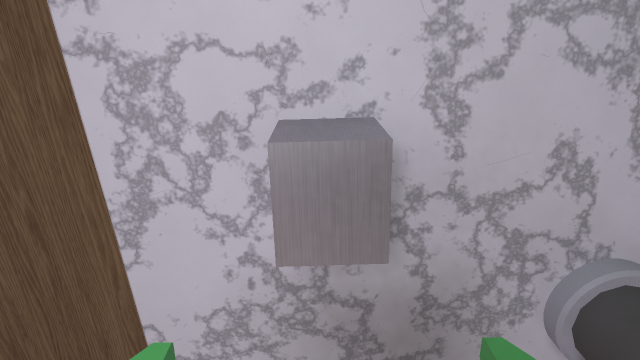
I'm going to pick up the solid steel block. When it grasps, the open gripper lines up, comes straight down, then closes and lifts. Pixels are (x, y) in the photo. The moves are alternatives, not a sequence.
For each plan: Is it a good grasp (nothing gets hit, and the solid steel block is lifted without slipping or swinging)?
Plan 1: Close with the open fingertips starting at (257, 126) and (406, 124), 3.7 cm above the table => No
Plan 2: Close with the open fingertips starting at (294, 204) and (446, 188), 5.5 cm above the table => No
